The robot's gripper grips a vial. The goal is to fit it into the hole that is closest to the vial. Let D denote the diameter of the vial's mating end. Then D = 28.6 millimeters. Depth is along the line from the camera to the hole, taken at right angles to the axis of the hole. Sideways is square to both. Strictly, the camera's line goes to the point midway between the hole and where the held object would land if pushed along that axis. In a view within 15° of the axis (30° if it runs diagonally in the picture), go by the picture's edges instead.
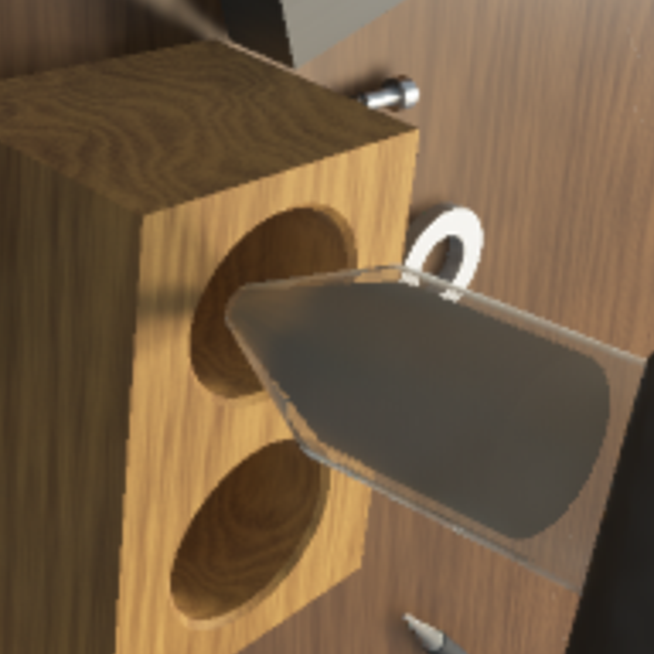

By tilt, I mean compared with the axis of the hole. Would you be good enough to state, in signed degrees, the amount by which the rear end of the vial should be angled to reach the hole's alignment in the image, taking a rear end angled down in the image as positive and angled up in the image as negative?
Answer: +3°

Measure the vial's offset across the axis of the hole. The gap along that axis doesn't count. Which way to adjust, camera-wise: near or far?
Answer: Far.

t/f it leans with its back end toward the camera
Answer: true
